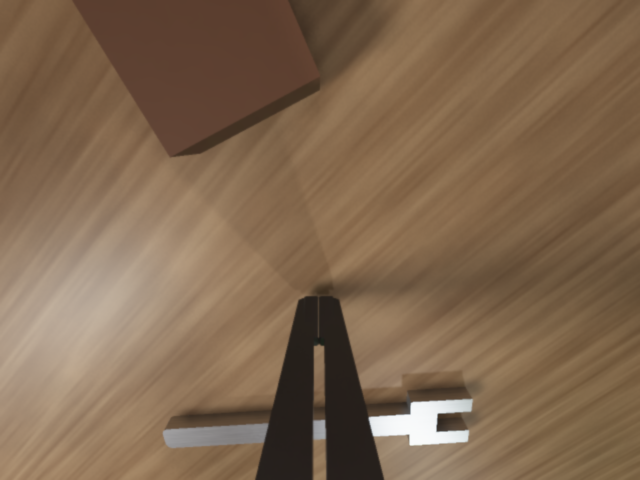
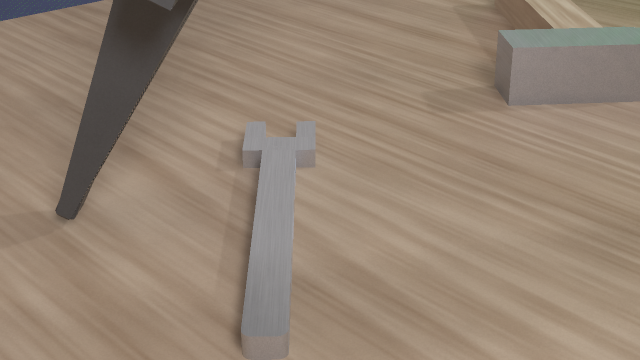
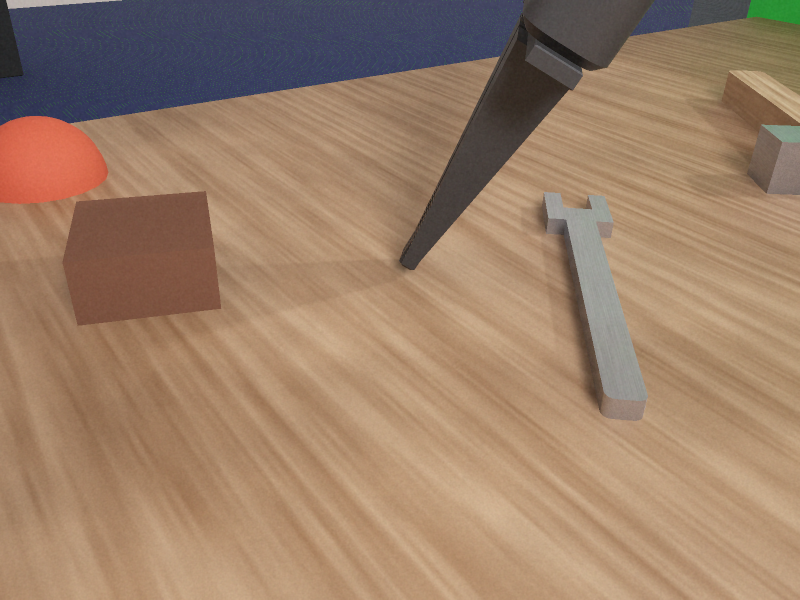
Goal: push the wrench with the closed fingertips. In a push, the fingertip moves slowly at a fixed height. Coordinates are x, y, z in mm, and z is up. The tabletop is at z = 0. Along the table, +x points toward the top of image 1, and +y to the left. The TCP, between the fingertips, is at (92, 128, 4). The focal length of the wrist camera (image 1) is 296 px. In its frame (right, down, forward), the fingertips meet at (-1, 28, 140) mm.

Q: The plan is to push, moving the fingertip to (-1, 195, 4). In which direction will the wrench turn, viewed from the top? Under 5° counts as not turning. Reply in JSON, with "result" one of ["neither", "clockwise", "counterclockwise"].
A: {"result": "counterclockwise"}

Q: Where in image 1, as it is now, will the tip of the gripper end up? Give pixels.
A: (201, 444)

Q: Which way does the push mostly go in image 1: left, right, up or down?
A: down
